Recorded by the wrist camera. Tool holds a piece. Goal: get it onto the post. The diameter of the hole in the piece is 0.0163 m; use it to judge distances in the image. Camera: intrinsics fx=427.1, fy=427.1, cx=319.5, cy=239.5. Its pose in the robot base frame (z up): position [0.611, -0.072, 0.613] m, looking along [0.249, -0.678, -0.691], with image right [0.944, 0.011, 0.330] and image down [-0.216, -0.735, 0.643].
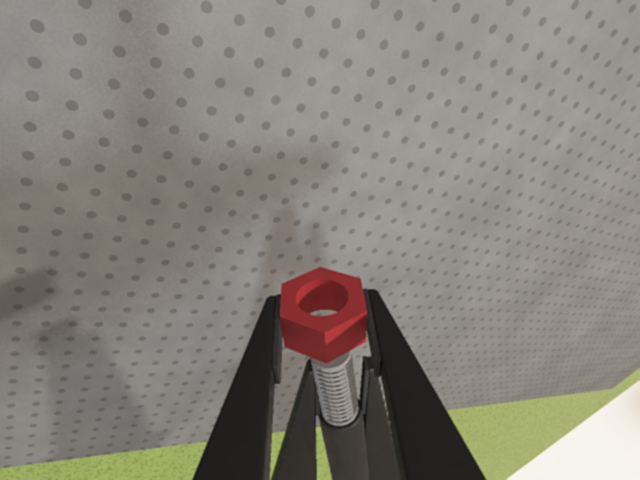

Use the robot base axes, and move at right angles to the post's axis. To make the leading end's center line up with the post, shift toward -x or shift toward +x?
+x
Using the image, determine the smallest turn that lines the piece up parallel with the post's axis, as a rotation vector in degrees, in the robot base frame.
[-1, 1, 4]
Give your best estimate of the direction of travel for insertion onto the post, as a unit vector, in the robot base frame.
[0.08, -0.98, 0.17]
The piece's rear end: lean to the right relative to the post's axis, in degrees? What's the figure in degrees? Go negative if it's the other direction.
4
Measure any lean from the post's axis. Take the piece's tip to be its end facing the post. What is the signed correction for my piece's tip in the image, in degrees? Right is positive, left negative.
4°
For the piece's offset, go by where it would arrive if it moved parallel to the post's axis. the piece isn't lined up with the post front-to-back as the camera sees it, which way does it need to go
back, away from the camera
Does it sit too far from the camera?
No.
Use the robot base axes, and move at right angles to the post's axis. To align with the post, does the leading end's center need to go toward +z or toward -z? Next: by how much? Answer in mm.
-z, 7.3 mm
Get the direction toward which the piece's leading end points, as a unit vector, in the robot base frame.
[0.02, -0.99, 0.14]
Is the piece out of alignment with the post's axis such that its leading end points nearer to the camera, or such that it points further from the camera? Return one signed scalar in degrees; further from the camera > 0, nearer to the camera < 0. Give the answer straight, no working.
1
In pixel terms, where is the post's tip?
[330, 351]
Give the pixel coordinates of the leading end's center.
[324, 327]
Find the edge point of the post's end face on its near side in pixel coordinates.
[333, 367]
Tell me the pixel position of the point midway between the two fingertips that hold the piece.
[322, 299]
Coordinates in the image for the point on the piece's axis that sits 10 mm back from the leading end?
[322, 305]
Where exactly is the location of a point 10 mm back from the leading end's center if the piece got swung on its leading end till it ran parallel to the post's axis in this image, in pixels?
[320, 305]
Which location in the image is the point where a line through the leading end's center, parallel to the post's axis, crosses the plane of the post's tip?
[331, 369]
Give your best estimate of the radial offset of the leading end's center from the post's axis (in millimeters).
7.8 mm
